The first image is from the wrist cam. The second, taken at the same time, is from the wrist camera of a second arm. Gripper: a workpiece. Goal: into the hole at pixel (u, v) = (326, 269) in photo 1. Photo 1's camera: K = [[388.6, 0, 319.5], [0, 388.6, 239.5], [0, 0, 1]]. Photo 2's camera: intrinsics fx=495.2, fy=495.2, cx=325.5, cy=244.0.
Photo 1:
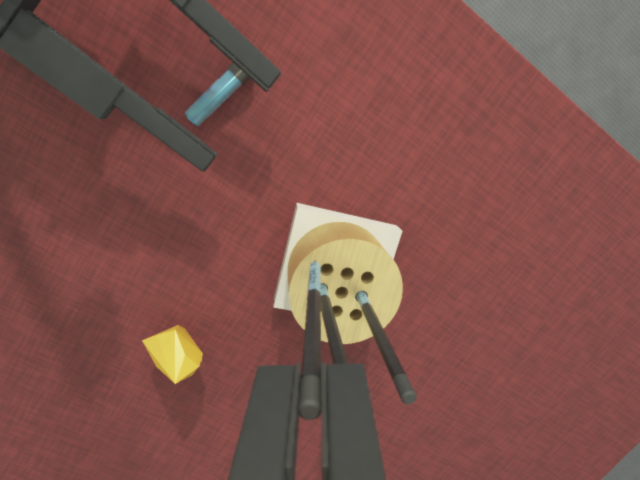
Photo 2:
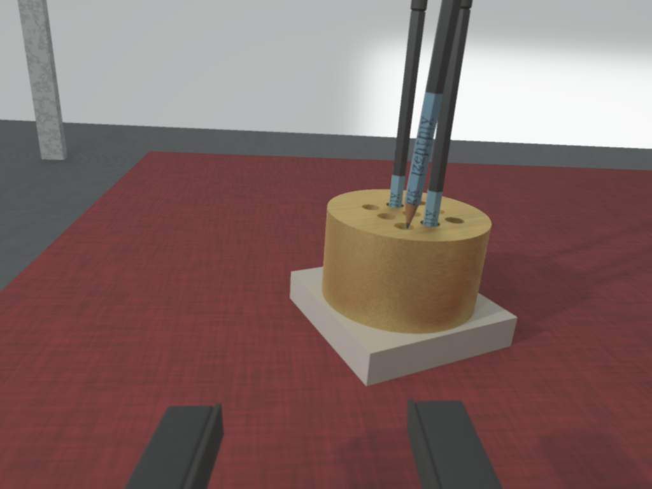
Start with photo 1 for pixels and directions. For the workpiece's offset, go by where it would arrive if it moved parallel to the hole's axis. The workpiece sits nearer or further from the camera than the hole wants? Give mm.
Nearer, 10.1 mm.
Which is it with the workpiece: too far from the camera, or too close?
Too close to the camera, 10.1 mm.
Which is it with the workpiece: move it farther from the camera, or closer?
Move it farther from the camera, 10.1 mm.
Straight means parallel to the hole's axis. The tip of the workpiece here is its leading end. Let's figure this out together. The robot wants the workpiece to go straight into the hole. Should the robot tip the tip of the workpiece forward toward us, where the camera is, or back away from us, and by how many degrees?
Forward toward us, 4 degrees.
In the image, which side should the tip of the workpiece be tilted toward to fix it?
Left
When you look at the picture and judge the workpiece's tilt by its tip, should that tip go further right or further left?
The tip should go further left.
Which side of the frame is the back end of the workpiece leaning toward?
Left
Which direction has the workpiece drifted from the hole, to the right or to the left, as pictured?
It has drifted to the left.
